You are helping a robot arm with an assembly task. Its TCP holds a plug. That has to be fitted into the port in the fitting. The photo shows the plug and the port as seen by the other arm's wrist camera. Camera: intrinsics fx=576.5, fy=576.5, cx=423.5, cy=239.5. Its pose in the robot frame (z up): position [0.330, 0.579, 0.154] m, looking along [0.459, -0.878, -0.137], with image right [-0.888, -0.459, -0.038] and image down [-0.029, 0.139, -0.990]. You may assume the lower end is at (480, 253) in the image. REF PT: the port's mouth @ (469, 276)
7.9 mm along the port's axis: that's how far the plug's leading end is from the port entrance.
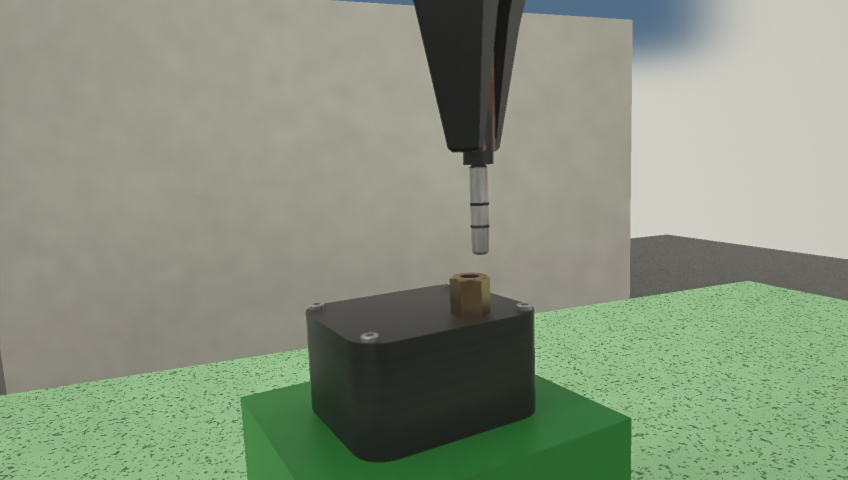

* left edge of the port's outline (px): (460, 276)
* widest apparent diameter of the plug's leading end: 13 px
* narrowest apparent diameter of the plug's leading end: 2 px
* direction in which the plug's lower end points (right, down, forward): [0.04, 0.99, 0.14]
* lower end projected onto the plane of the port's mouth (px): (481, 276)
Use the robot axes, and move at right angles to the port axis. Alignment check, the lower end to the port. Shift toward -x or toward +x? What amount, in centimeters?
+x, 0.41 cm
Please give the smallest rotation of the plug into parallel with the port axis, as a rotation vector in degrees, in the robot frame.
[0, 0, 0]
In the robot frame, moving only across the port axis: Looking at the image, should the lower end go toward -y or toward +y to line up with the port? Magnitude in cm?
+y, 0.05 cm
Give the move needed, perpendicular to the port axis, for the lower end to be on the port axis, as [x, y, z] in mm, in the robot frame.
[4.1, 0.5, 0.0]
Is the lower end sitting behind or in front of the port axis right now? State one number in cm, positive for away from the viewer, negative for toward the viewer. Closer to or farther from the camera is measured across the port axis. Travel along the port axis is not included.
-0.11
